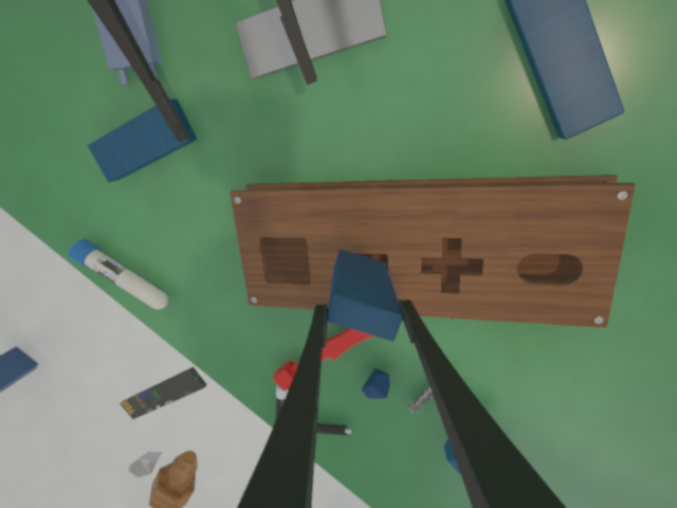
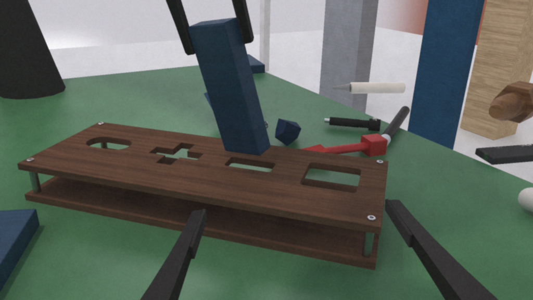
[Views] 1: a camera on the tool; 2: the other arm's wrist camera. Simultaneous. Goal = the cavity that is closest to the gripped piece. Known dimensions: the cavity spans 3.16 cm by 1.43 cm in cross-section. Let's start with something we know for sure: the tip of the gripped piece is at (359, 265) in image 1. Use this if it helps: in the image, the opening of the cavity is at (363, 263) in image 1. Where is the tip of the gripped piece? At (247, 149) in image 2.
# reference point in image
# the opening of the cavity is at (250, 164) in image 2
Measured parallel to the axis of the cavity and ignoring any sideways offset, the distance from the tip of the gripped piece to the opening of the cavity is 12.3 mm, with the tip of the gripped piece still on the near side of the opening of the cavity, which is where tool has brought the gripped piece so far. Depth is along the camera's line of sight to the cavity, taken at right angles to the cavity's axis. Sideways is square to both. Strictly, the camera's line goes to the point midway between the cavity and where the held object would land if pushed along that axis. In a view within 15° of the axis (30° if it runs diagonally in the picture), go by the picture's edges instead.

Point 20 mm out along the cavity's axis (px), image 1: (357, 276)
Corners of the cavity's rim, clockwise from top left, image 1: (338, 252), (388, 253), (388, 274), (340, 273)
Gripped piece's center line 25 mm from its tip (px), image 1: (360, 277)
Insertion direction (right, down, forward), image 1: [0.24, -0.36, 0.90]
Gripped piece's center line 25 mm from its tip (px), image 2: (237, 113)
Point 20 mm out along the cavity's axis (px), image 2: (250, 135)
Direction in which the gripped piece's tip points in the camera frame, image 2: [0.23, 0.87, 0.43]
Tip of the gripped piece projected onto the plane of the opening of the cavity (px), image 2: (247, 166)
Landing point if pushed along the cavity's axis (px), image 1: (363, 257)
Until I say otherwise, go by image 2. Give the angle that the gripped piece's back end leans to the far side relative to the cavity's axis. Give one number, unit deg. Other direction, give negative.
-2
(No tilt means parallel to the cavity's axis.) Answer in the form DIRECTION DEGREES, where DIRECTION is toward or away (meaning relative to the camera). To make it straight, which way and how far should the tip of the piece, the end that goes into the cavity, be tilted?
toward 2
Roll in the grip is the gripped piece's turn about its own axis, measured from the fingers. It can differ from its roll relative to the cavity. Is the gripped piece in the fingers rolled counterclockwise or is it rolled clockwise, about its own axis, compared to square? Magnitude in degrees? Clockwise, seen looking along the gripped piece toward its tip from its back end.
21° clockwise
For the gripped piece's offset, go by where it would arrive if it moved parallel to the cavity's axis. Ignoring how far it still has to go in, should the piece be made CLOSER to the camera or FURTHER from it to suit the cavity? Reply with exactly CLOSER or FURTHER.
FURTHER
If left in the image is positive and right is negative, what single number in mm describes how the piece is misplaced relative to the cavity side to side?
+1.5 mm
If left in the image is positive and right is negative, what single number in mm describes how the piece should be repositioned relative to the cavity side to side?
-1.5 mm
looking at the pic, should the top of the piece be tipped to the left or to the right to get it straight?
right
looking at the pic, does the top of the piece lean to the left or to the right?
left
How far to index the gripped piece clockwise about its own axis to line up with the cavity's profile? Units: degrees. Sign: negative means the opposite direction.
-20
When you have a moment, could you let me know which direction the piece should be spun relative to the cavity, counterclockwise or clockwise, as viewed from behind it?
Counterclockwise
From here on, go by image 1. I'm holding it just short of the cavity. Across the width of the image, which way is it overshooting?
To the left.
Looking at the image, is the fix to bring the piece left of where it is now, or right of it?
The fix is to bring it right.
